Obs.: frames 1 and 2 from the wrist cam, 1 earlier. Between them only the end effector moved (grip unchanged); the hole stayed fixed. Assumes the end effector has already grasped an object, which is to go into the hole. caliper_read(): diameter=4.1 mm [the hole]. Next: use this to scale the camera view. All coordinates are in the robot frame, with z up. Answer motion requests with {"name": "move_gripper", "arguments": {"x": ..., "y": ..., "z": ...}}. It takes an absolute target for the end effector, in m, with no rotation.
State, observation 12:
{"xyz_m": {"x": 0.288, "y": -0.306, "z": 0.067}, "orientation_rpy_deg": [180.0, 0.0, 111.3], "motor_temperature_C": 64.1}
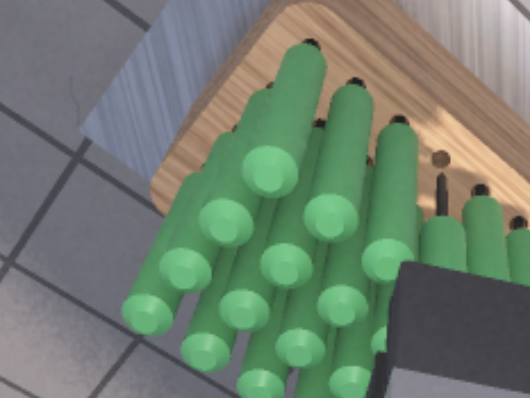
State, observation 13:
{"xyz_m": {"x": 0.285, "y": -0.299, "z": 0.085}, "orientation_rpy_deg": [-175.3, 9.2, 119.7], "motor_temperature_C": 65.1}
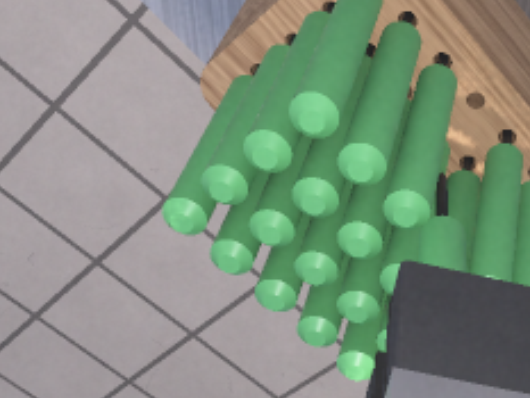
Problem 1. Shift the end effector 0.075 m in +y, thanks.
{"name": "move_gripper", "arguments": {"x": 0.285, "y": -0.224, "z": 0.085}}
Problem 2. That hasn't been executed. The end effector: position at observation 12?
{"x": 0.288, "y": -0.306, "z": 0.067}
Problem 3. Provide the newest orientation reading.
[-175.3, 9.2, 119.7]
